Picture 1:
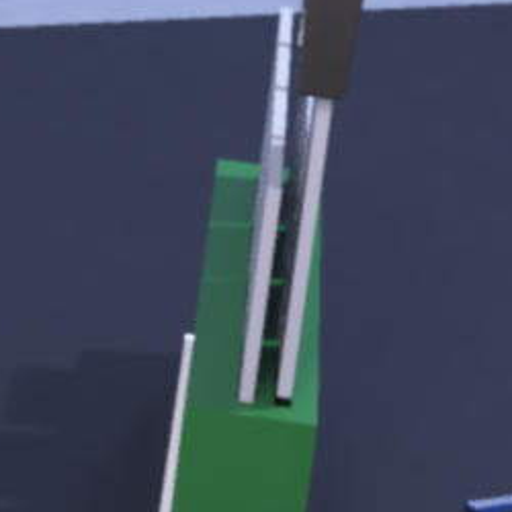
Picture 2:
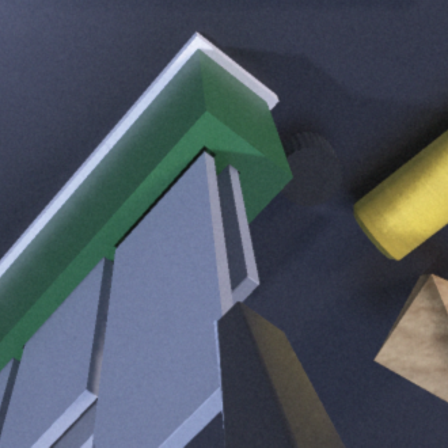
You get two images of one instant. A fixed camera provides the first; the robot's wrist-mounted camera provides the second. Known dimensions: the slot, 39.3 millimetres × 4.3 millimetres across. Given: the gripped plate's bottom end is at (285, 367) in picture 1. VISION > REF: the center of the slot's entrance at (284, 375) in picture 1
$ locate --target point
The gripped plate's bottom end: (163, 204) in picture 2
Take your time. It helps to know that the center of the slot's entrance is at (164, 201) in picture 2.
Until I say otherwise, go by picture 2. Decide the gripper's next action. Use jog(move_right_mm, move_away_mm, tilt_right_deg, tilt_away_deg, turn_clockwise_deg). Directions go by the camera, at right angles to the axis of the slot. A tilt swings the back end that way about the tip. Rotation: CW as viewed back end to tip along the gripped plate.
jog(0.1, 0.0, 0, 0, 0)
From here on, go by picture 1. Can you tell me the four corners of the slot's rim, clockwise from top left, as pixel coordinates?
(276, 344), (294, 346), (291, 408), (273, 405)
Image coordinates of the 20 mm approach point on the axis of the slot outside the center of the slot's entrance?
(294, 297)
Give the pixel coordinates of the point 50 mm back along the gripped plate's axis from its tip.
(312, 168)
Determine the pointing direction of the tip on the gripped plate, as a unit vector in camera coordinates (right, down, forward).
[-0.09, 0.96, 0.27]
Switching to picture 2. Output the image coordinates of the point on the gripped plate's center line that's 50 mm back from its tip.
(162, 319)
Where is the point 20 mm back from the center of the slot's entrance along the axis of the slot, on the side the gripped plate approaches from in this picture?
(163, 239)
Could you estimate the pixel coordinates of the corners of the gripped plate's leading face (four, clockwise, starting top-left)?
(204, 151), (213, 158), (124, 256), (115, 249)
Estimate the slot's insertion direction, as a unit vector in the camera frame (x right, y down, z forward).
[0.00, -0.31, 0.95]
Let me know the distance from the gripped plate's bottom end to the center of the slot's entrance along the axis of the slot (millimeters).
2.1 mm
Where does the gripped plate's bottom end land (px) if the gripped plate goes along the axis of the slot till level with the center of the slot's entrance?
(163, 201)
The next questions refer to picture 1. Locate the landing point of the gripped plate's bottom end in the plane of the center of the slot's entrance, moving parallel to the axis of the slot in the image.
(284, 375)
